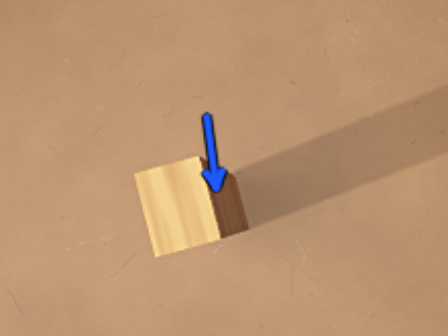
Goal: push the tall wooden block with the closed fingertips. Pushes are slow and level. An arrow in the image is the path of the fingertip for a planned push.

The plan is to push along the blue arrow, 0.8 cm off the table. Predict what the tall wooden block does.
It slides along with almost no turn.
